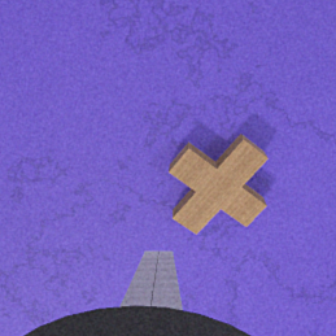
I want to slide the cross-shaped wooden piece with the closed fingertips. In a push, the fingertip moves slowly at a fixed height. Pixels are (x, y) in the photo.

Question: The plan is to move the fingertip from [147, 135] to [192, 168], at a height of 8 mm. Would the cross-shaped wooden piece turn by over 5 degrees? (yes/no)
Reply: no
